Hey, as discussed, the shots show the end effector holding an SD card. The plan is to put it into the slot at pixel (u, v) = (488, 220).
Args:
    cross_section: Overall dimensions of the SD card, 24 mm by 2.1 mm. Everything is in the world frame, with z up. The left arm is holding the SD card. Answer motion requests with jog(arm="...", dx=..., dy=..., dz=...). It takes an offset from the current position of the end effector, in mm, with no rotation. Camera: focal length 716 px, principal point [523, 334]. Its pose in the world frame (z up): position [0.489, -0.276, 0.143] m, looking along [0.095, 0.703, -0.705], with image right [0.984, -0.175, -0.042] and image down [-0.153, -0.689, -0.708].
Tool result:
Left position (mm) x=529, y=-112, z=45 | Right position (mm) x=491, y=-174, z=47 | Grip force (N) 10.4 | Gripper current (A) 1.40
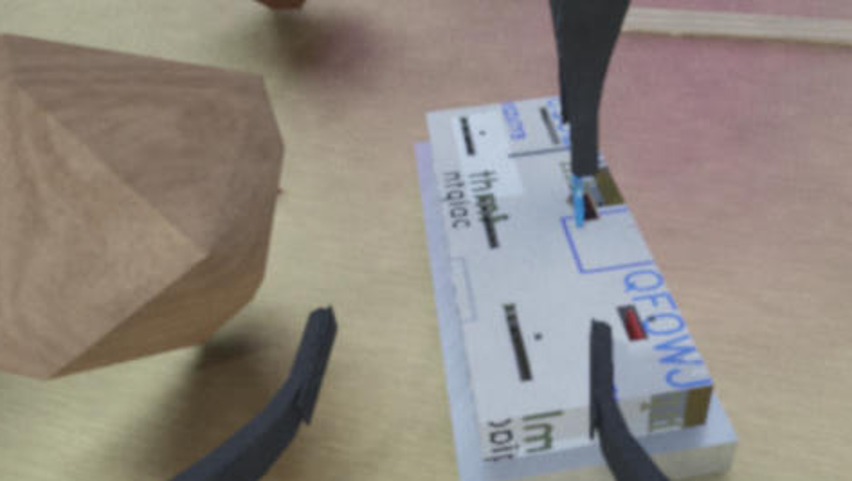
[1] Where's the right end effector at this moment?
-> x=491, y=-174, z=47

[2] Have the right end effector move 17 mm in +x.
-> jog(arm="right", dx=17, dy=0, dz=0)
